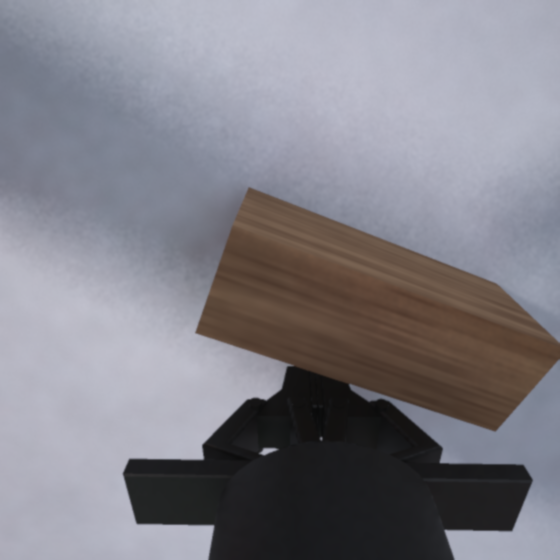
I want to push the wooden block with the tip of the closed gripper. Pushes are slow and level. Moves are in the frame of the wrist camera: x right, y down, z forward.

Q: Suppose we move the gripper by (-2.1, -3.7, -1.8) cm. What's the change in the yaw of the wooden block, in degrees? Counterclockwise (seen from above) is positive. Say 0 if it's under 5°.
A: -19

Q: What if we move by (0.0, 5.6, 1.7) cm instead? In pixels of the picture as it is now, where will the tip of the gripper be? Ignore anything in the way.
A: (310, 494)

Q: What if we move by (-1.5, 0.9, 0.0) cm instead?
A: (278, 404)
